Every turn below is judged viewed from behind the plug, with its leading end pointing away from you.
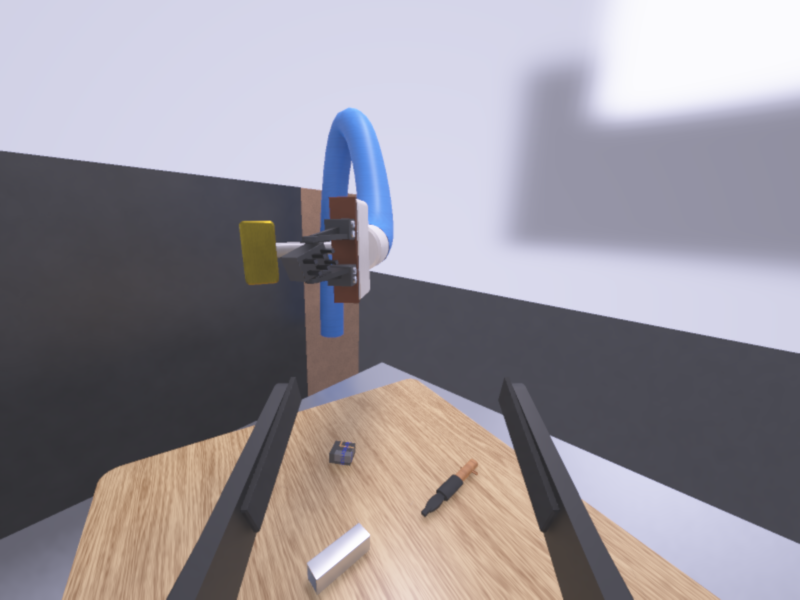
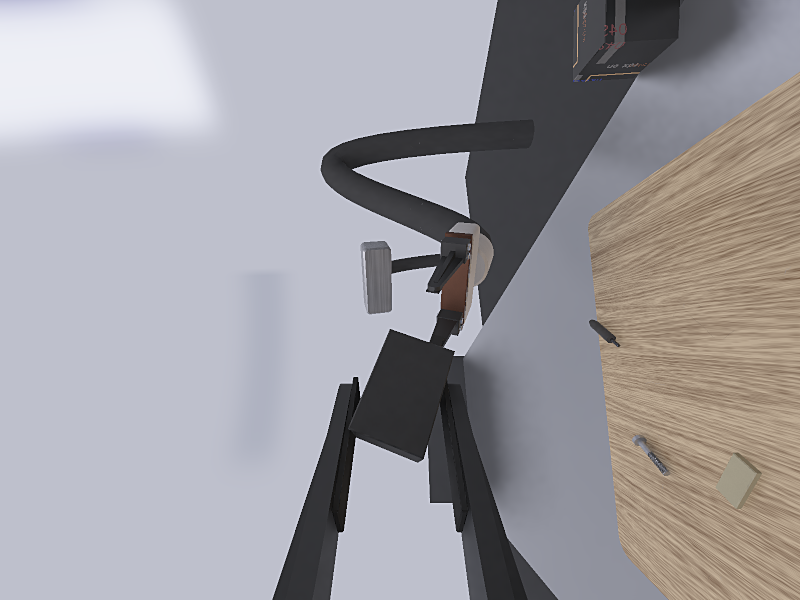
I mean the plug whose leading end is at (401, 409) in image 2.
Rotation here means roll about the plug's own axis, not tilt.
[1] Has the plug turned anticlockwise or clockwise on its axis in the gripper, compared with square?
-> Clockwise
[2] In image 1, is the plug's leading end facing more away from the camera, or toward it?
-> Toward
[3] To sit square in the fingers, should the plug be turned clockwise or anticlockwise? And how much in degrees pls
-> Anticlockwise, 20 degrees
